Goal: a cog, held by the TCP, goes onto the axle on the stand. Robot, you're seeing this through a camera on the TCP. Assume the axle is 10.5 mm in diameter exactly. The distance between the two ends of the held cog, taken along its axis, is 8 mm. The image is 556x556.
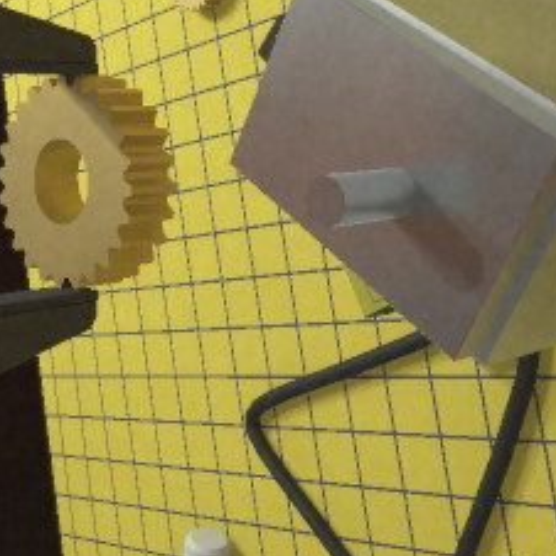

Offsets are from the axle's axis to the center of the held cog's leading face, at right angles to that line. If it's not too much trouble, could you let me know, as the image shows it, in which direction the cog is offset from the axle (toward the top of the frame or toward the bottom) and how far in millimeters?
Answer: Toward the top of the frame, 7.7 mm
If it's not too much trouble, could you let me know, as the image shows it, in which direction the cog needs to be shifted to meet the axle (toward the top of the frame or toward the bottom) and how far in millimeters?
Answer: Toward the bottom of the frame, 7.7 mm
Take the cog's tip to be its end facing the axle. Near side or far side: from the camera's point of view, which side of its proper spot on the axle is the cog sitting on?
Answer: Near side
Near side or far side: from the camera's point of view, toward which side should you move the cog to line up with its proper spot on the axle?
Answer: Far side
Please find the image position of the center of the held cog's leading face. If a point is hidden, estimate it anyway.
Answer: (104, 178)
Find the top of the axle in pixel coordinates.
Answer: (324, 201)
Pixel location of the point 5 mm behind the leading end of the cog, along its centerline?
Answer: (78, 180)
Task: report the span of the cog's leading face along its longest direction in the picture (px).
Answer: 185
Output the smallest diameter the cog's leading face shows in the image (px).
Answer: 120
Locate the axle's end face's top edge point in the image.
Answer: (321, 175)
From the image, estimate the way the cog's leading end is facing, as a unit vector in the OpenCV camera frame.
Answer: [0.73, 0.00, 0.68]
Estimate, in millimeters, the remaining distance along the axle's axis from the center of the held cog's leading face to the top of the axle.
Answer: 65.6 mm
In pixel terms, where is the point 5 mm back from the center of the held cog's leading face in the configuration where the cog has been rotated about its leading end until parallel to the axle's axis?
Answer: (76, 181)
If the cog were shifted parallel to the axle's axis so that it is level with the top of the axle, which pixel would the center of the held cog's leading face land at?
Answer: (387, 154)
